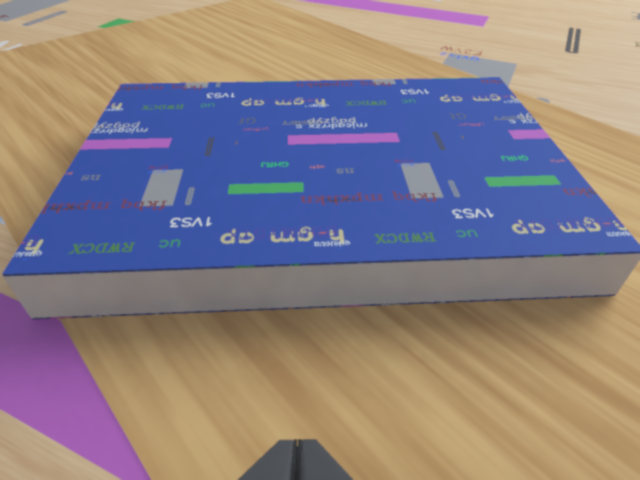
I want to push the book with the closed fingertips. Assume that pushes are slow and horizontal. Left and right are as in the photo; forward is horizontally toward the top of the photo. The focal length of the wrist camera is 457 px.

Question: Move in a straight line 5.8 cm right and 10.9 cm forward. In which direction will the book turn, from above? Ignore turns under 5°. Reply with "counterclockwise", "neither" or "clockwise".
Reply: counterclockwise

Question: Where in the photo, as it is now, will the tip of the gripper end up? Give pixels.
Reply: (445, 192)

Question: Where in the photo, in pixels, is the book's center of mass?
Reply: (321, 169)

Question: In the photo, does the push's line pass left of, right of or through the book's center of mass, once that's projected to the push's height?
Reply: Right of it
